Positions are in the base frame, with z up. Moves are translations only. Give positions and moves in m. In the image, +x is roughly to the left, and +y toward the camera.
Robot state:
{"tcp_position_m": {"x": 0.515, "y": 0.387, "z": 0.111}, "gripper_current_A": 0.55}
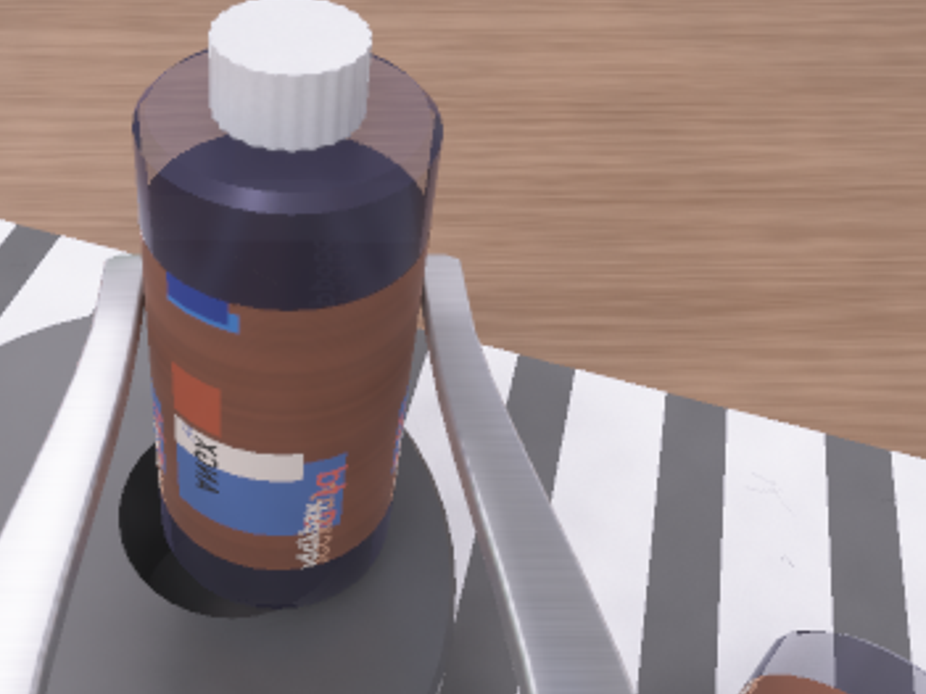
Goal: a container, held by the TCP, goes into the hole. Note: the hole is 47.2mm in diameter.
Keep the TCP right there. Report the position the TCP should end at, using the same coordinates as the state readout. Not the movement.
{"x": 0.515, "y": 0.387, "z": 0.111}
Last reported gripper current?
0.55 A
